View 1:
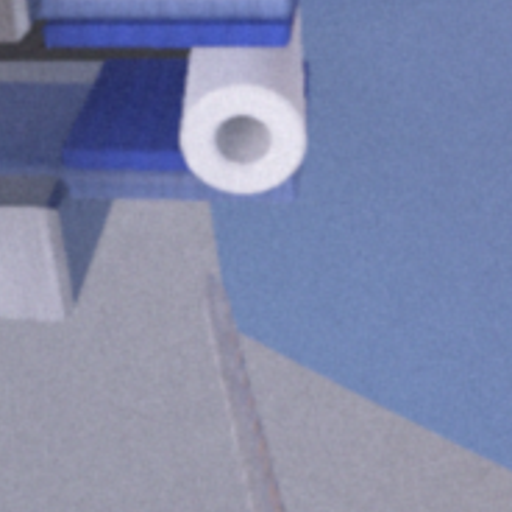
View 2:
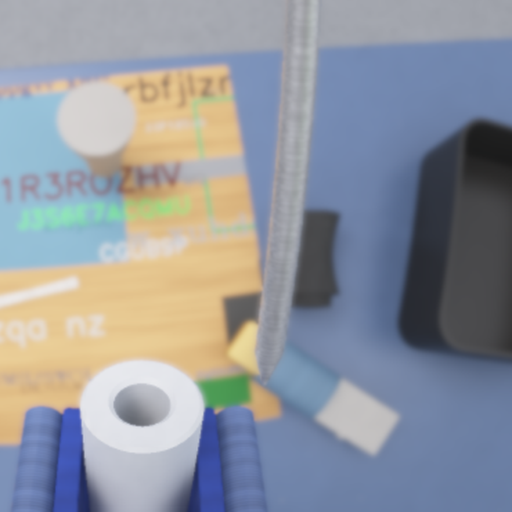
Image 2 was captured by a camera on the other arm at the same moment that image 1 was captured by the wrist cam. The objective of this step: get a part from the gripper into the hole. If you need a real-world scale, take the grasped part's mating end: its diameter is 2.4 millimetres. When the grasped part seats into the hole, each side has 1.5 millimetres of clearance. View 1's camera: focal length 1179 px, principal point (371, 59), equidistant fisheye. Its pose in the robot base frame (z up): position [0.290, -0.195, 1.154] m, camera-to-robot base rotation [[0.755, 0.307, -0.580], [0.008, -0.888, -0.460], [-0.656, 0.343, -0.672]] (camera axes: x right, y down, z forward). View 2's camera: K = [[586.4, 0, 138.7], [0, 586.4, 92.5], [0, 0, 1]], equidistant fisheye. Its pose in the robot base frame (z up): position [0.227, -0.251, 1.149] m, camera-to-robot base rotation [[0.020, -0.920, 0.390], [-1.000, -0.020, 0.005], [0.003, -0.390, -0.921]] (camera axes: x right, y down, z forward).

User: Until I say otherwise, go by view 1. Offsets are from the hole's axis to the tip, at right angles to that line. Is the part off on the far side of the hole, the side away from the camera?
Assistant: Yes
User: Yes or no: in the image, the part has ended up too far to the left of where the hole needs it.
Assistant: Yes
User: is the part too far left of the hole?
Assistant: yes
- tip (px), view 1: (209, 272)
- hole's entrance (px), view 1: (243, 142)
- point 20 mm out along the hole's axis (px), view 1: (239, 276)
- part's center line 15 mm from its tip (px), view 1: (235, 381)
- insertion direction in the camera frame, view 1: [-0.08, -0.46, 0.88]
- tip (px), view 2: (263, 385)
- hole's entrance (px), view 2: (142, 401)
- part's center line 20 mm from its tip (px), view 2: (292, 161)
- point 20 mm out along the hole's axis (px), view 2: (147, 232)
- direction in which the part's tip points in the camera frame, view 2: [-0.02, 0.98, 0.20]
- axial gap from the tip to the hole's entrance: 6.5 mm
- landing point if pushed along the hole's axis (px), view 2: (252, 429)
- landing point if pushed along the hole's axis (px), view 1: (211, 232)
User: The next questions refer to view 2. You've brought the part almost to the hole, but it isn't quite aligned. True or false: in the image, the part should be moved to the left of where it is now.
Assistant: True
